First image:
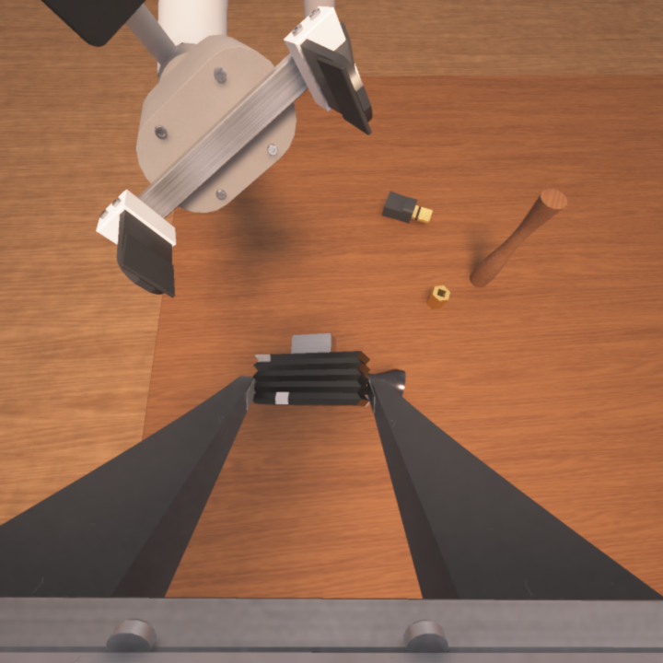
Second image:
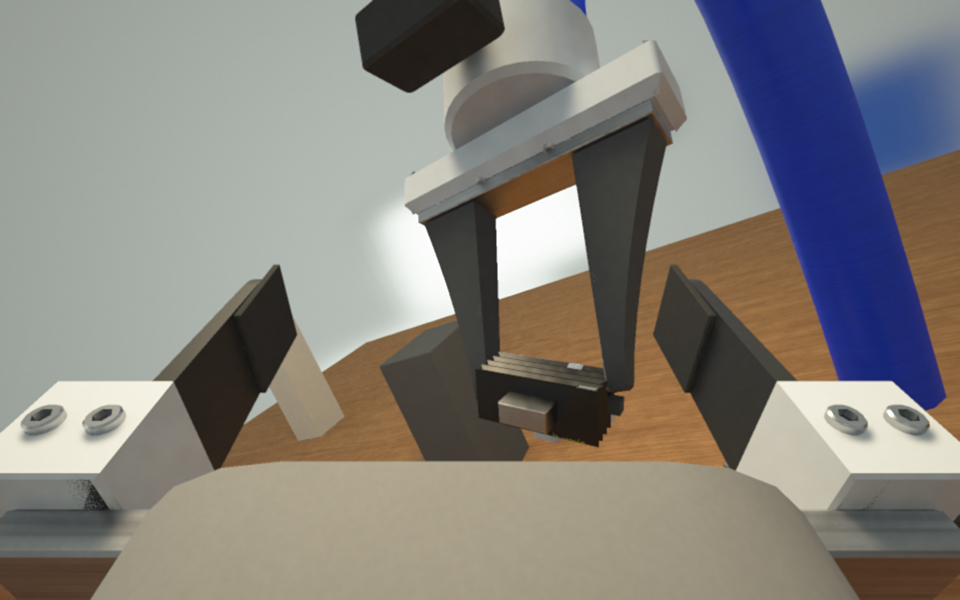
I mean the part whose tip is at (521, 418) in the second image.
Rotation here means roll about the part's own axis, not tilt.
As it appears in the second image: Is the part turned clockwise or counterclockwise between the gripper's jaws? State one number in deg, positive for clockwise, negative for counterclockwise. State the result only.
19
